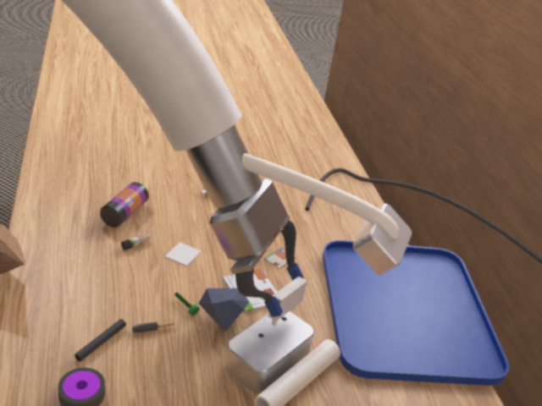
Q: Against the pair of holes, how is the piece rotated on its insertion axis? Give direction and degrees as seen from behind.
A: Anticlockwise 6.2°
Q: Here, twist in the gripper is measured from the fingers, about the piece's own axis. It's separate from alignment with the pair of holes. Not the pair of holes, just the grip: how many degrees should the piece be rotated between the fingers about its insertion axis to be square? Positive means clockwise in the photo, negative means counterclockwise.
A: -12.5°
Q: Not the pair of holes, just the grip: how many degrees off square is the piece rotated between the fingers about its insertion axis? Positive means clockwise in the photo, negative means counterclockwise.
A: 12.5°
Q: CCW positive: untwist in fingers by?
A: +12.5°
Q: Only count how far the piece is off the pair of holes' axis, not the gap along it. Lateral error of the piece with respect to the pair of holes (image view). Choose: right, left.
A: Right
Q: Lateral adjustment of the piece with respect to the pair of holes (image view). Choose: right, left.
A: Left
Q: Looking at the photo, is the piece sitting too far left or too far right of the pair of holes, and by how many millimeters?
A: Too far right, 8.8 mm
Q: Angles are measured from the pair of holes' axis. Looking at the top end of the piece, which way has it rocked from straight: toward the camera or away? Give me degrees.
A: Away from the camera, 7.2°
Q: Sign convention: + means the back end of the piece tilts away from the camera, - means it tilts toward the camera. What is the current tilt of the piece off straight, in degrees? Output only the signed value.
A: +7.2
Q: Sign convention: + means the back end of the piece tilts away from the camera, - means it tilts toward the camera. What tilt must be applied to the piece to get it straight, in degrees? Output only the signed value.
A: -7.2
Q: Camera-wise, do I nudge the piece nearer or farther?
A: nearer
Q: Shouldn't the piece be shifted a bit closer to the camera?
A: Yes
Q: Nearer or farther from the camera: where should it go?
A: nearer
